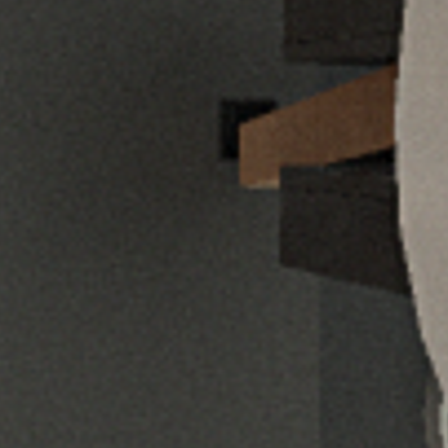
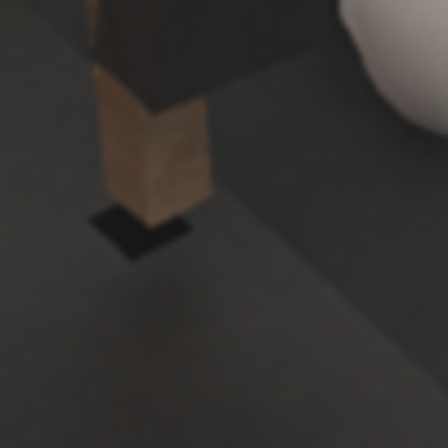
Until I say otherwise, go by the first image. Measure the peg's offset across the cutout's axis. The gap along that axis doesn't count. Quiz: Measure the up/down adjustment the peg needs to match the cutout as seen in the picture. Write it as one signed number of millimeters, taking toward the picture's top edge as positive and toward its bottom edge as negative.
+4 mm

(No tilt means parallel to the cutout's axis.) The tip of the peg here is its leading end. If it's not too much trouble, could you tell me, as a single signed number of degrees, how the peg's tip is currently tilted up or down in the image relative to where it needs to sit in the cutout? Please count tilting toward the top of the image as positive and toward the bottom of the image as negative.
-6°
